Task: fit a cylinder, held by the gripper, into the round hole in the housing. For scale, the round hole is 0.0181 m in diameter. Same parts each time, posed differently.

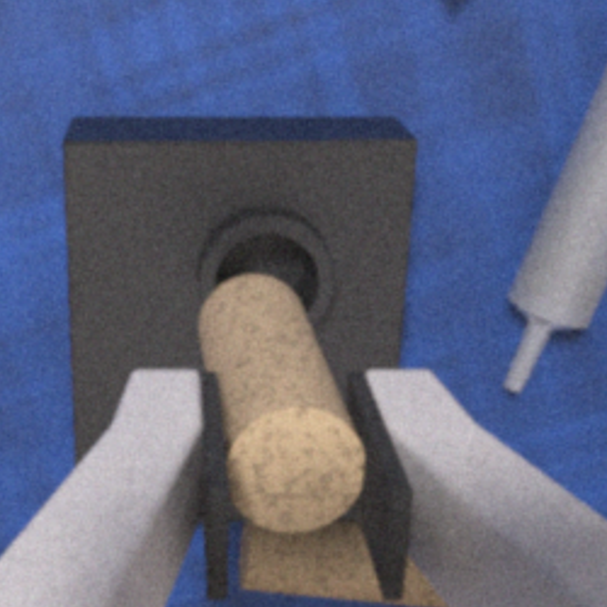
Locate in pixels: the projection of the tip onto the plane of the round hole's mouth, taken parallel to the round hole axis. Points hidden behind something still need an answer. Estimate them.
x=243, y=280

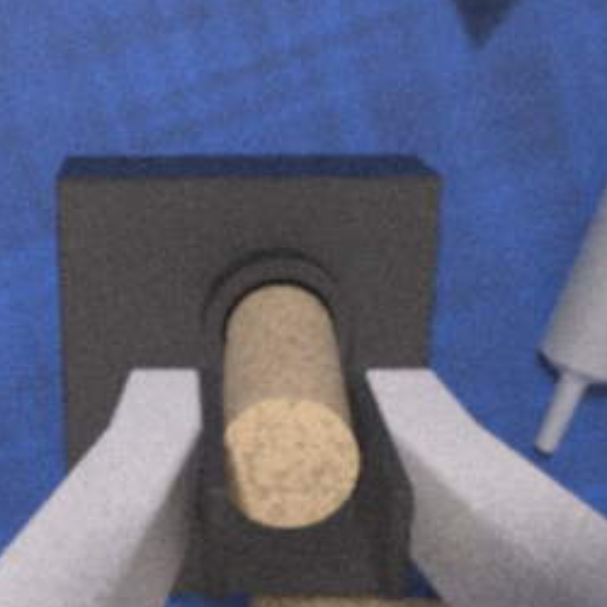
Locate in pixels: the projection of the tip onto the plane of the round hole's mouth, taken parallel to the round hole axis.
x=278, y=333

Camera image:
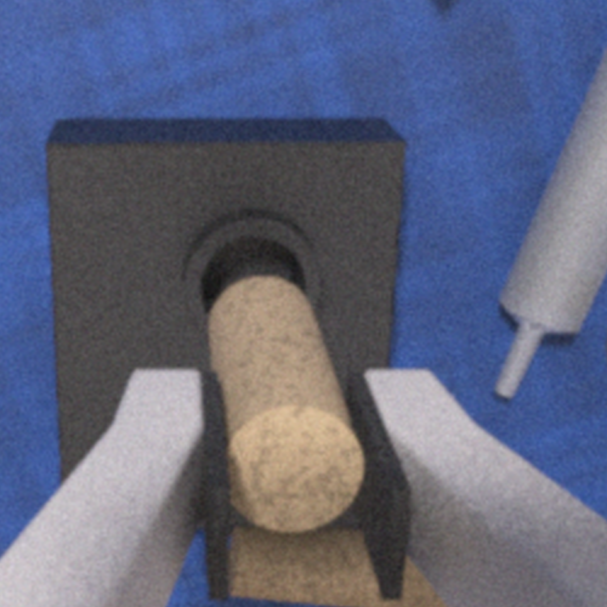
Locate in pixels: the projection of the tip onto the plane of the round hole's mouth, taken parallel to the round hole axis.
x=253, y=288

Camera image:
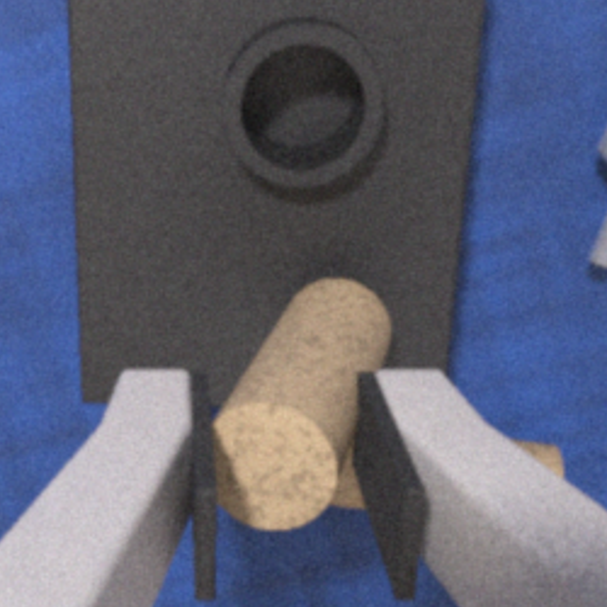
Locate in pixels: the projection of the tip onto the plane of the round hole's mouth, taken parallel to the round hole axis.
x=336, y=326

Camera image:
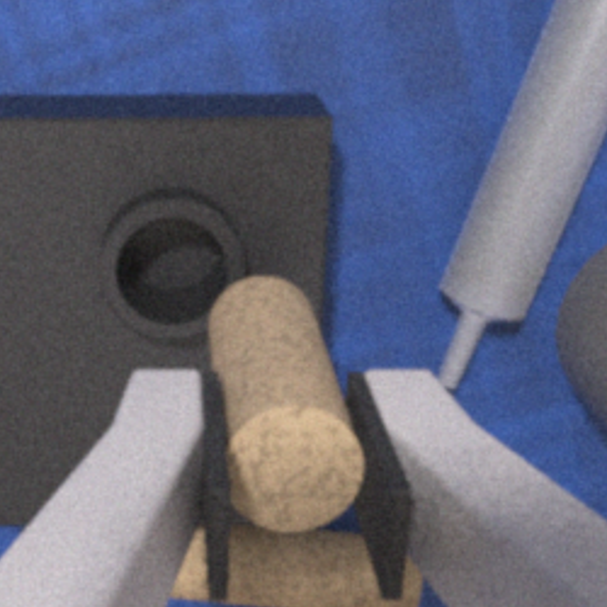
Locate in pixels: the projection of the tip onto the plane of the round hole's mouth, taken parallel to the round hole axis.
x=257, y=306

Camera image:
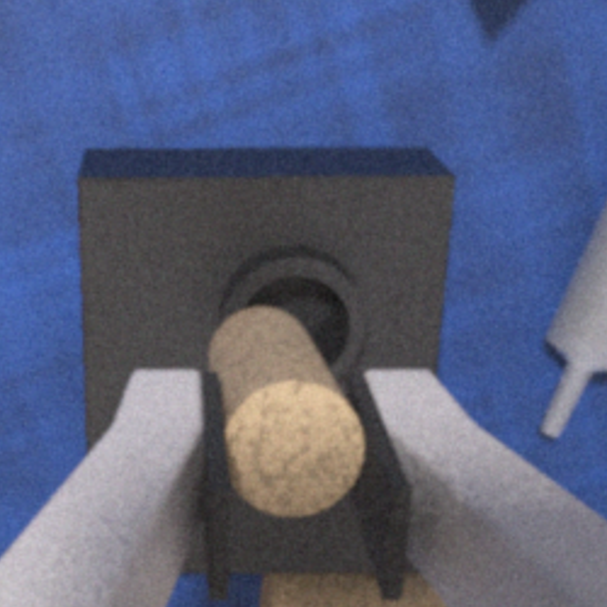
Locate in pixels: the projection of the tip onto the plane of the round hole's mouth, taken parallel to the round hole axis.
x=257, y=340

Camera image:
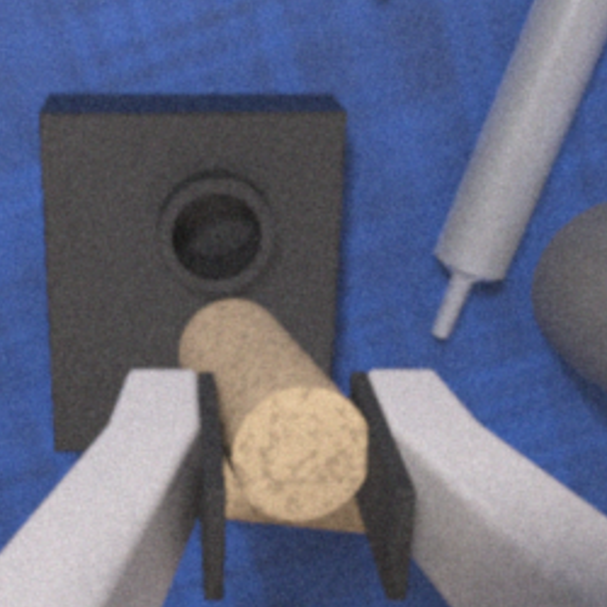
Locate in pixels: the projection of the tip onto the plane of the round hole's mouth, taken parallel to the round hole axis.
x=217, y=249

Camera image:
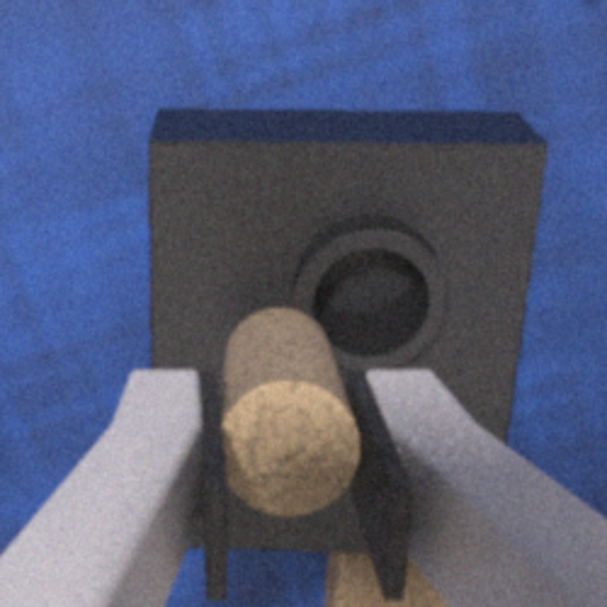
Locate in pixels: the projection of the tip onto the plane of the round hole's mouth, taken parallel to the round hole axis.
x=277, y=351
